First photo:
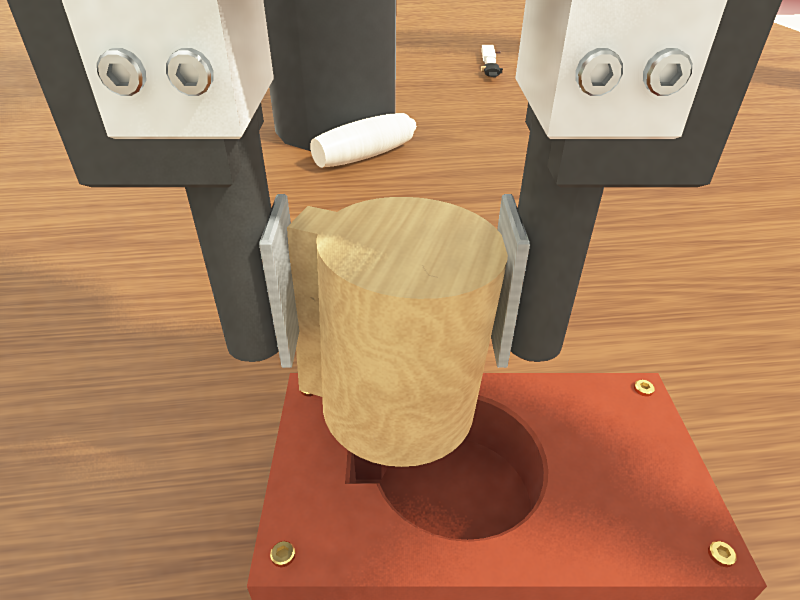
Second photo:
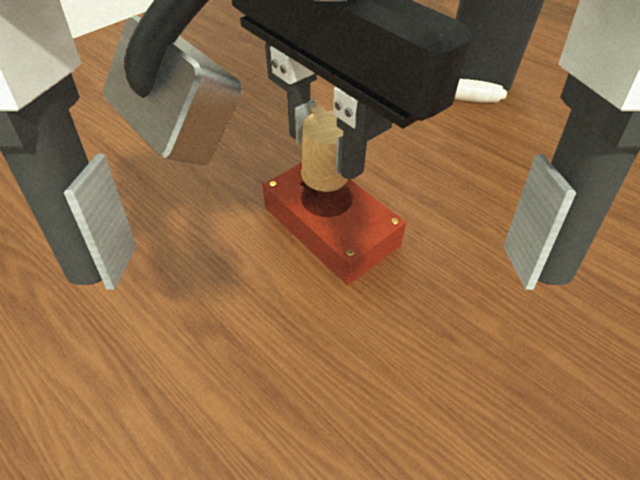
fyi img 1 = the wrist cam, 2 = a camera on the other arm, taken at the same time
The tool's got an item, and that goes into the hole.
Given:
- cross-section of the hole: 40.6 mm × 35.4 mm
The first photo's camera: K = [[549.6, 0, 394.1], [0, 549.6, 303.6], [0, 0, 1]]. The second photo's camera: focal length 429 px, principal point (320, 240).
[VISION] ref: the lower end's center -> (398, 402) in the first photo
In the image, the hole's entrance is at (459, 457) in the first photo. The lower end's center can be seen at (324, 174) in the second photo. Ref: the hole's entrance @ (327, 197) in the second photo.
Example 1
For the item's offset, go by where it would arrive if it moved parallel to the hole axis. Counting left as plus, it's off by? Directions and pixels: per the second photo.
1.8 mm
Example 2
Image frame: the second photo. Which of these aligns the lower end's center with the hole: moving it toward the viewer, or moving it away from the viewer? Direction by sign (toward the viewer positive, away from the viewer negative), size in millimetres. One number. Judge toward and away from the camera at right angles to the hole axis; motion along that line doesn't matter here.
15.6
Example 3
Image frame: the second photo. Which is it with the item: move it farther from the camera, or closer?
Move it closer to the camera, 15.6 mm.
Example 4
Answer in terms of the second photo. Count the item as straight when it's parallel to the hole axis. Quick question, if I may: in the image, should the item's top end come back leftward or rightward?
It should come back 3° leftward.
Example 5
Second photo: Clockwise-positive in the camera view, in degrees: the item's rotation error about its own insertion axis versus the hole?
18°
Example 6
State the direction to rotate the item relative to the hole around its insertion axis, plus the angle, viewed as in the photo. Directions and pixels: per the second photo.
counterclockwise, 18°
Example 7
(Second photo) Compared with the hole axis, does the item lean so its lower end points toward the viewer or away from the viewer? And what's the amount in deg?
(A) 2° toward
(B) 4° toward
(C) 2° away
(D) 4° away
C
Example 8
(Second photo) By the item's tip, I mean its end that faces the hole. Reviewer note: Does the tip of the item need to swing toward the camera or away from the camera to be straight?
The tip needs to swing 2° toward the camera.
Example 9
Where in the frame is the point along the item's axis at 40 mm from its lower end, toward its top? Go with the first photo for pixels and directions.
(412, 245)
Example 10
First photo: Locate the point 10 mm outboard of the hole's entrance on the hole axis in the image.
(462, 427)
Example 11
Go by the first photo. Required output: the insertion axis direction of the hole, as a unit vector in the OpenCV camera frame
[0.00, 0.78, 0.63]
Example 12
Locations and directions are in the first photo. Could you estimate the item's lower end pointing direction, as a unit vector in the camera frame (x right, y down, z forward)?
[-0.05, 0.79, 0.61]
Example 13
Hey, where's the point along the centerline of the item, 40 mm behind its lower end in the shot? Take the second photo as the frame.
(329, 128)
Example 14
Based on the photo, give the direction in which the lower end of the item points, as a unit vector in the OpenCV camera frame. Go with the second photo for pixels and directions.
[-0.06, 0.60, 0.79]
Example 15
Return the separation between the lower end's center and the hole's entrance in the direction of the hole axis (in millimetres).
6.7 mm
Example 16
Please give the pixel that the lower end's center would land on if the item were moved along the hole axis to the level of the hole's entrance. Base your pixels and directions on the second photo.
(324, 181)
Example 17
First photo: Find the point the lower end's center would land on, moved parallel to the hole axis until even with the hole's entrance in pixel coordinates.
(398, 422)
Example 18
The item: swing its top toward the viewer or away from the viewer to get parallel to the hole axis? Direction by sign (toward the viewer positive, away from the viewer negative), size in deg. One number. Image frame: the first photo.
1
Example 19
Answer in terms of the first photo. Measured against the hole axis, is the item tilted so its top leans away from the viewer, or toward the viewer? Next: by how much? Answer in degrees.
Away, 1°
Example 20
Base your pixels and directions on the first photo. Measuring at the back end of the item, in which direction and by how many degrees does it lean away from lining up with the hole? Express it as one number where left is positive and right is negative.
-3°
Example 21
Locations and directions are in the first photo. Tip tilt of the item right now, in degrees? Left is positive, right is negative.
+3°
